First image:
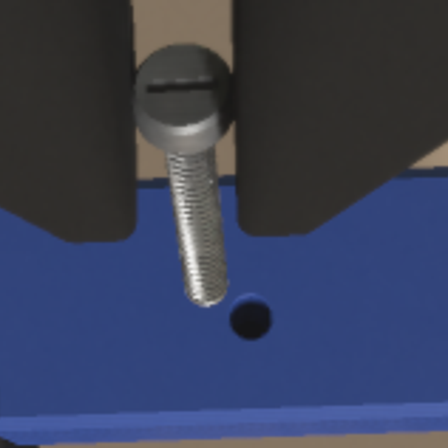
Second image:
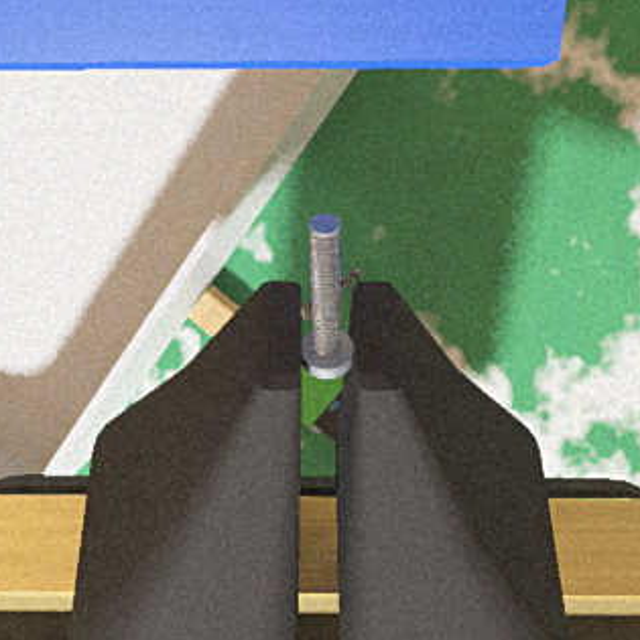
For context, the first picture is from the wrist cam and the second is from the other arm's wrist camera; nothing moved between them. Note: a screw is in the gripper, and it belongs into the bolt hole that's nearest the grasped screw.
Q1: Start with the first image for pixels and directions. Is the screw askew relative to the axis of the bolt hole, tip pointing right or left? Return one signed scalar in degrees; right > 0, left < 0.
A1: 2
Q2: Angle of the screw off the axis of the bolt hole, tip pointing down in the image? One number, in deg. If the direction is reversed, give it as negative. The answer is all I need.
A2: 20
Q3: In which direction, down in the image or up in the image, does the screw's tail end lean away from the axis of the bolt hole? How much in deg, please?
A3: Up, 20 deg
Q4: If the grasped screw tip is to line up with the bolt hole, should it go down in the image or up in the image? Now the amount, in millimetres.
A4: Up, 1 mm
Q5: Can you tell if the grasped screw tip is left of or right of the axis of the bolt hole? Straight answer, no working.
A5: Left
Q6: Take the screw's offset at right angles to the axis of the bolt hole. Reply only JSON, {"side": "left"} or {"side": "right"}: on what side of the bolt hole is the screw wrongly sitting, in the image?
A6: {"side": "left"}
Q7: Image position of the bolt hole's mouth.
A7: [250, 317]
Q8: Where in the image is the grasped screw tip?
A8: [206, 287]
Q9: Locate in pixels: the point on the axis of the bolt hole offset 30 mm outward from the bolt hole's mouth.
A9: [251, 243]
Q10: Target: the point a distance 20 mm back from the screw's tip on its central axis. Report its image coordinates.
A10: [184, 104]
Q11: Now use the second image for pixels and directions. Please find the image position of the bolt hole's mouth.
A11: [292, 41]
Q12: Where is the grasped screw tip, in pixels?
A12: [325, 223]
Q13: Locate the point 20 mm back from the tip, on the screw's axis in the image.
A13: [326, 350]
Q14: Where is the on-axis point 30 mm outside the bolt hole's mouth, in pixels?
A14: [293, 334]
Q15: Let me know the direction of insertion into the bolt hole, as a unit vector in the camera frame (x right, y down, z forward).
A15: [-0.01, -0.84, -0.54]
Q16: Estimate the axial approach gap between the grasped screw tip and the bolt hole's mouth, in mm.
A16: 17 mm
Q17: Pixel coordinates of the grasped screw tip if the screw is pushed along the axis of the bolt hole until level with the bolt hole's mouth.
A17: [327, 42]
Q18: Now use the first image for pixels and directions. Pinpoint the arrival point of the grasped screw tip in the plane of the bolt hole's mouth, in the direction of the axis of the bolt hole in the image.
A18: [212, 324]
